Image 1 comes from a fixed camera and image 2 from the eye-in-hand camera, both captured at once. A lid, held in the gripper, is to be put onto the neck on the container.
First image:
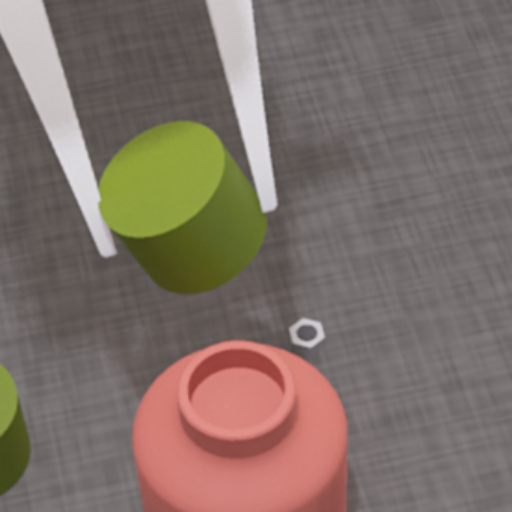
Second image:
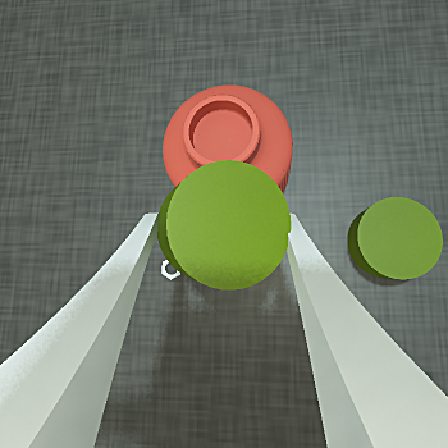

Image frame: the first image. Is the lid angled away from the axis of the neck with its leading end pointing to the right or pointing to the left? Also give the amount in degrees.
22° right
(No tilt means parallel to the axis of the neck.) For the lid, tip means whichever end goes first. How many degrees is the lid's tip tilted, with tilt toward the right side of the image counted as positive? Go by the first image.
22°
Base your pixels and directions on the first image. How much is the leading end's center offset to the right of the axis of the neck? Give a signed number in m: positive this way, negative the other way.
-0.0046
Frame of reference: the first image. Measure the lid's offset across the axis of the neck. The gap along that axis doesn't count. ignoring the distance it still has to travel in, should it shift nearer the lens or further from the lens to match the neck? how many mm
nearer the lens, 38.5 mm
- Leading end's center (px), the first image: (205, 238)
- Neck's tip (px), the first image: (236, 388)
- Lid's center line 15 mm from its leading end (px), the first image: (180, 205)
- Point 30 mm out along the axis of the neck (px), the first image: (230, 318)
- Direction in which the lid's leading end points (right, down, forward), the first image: [0.40, 0.51, 0.76]
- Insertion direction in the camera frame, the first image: [0.03, 0.58, 0.81]
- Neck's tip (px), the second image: (220, 130)
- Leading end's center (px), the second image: (210, 227)
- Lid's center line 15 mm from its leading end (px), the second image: (220, 225)
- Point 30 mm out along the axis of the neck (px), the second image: (208, 99)
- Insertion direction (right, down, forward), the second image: [0.10, 0.21, 0.97]
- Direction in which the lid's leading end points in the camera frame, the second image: [-0.26, 0.14, 0.95]
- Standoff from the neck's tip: 0.0142 m
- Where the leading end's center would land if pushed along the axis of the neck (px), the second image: (215, 230)
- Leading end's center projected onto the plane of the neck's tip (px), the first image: (208, 271)
